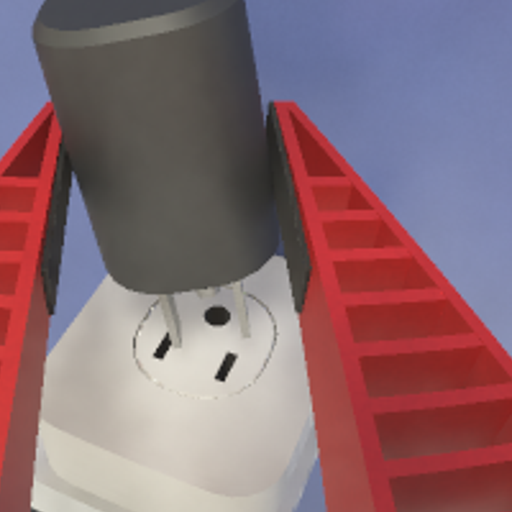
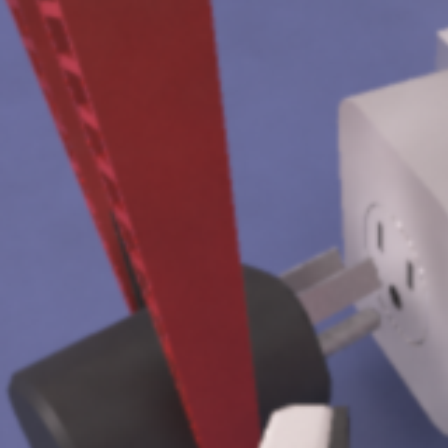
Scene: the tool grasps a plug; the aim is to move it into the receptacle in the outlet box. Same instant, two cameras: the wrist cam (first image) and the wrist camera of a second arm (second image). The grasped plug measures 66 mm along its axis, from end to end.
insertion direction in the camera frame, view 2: [0.88, -0.31, 0.37]
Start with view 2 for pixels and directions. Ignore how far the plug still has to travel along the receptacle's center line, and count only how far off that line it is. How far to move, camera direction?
1 mm toward the camera.
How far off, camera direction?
1 mm too far from the camera.
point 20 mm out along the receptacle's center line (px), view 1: [208, 267]
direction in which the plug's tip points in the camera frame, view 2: [0.76, -0.42, 0.49]
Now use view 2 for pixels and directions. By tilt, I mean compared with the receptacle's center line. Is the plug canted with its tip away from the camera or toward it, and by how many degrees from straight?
Tip away from the camera, 8°
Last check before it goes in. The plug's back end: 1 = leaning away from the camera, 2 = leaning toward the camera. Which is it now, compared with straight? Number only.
2
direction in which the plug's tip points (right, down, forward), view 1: [0.21, 0.86, 0.47]
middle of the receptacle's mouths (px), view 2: [395, 275]
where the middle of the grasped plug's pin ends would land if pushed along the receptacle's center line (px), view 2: [394, 279]
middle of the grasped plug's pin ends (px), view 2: [366, 289]
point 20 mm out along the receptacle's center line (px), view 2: [300, 308]
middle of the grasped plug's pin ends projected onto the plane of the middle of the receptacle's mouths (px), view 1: [209, 332]
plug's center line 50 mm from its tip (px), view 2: [135, 416]
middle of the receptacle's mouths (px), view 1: [205, 337]
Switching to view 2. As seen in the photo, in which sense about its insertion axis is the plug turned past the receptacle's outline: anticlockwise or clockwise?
anticlockwise
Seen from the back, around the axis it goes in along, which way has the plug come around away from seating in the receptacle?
Counterclockwise
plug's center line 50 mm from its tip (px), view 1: [156, 82]
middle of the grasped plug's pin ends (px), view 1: [209, 313]
